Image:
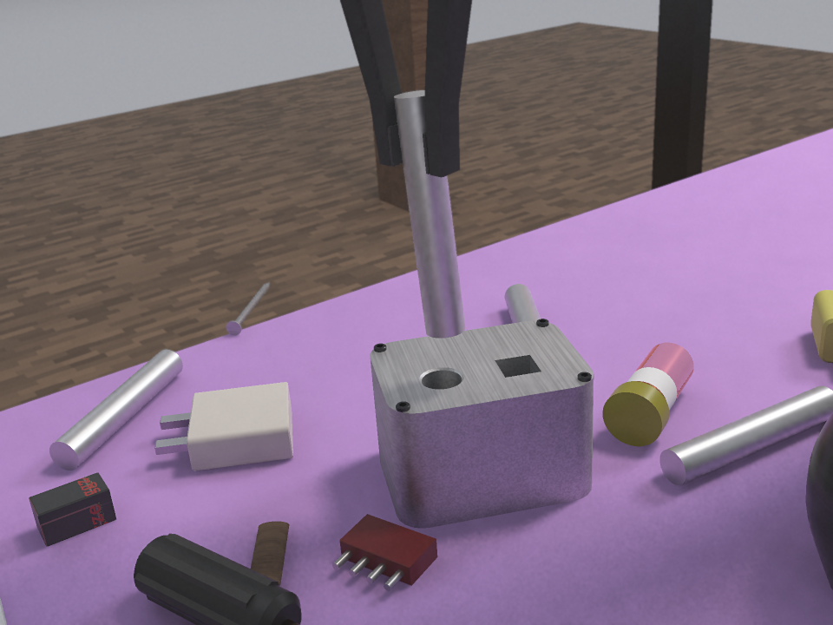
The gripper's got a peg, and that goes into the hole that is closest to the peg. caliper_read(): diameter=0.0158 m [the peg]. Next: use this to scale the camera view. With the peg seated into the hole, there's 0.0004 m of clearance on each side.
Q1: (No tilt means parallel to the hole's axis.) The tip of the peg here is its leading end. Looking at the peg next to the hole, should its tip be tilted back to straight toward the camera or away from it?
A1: Its tip should be tilted back away from the camera.

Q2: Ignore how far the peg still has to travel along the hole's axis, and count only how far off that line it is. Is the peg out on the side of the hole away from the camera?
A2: No

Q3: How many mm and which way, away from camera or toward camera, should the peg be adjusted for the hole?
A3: 3 mm away from the camera.

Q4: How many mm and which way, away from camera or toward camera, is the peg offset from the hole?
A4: 3 mm toward the camera.

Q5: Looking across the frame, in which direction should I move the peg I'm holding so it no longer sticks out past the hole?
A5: To the left.

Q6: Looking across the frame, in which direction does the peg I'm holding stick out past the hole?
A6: To the right.

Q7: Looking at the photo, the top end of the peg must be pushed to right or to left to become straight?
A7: right

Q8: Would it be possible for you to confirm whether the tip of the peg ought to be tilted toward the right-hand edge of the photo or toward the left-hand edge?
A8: It ought to be tilted toward the left-hand edge.

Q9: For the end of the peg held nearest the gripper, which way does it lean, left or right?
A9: left
